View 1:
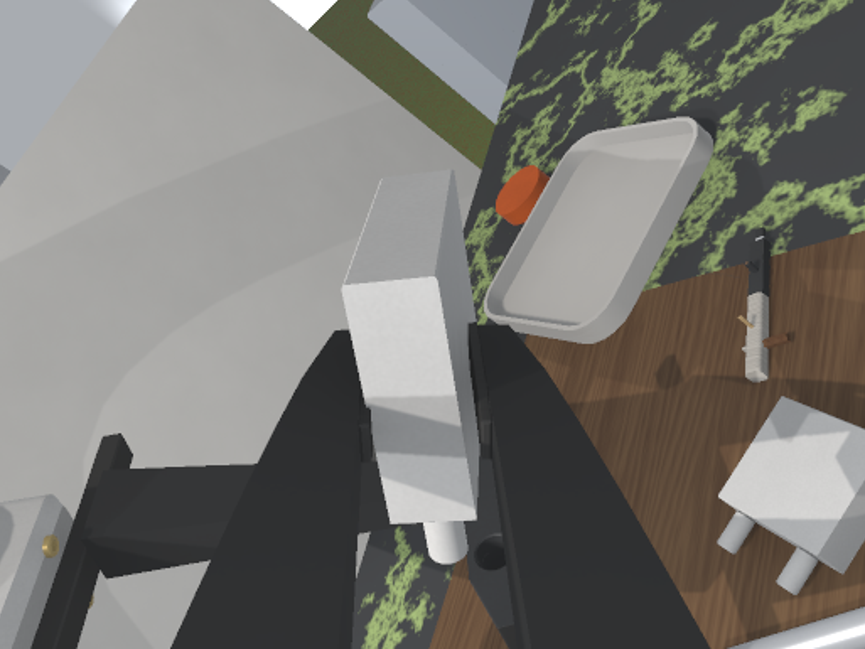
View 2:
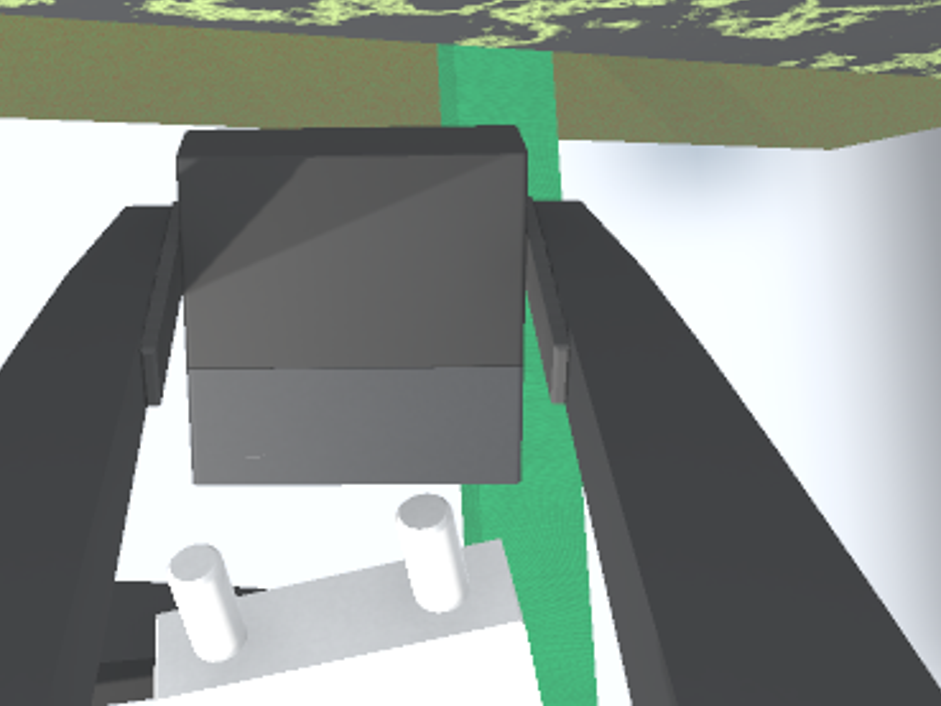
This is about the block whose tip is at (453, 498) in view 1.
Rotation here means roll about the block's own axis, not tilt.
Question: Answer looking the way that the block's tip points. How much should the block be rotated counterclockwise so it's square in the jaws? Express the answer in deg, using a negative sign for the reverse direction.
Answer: 6
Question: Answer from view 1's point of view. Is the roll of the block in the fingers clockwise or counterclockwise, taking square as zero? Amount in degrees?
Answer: Clockwise, 6°
